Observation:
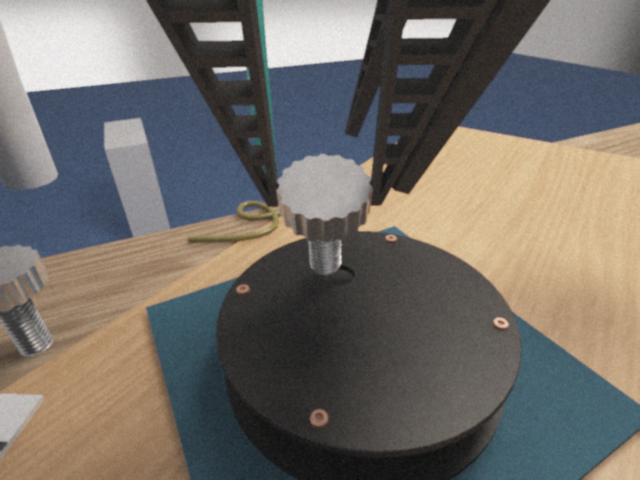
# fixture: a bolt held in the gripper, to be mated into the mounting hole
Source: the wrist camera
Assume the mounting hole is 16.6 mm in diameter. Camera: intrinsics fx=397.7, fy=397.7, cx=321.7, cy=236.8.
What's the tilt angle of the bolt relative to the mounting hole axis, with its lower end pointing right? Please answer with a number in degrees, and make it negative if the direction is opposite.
0

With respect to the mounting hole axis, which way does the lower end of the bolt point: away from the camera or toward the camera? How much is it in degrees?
away, 17 deg

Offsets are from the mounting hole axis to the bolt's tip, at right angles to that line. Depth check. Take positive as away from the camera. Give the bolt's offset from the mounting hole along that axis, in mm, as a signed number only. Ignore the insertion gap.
-1.6

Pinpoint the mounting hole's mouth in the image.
(338, 274)

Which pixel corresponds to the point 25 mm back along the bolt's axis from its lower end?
(324, 230)

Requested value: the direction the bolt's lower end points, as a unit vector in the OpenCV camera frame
[0.01, 0.64, 0.77]

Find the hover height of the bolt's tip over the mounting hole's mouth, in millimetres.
8.8 mm

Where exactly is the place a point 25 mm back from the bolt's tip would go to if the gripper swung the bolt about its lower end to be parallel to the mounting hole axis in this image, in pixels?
(324, 219)

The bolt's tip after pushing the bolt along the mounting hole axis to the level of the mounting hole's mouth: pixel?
(325, 276)
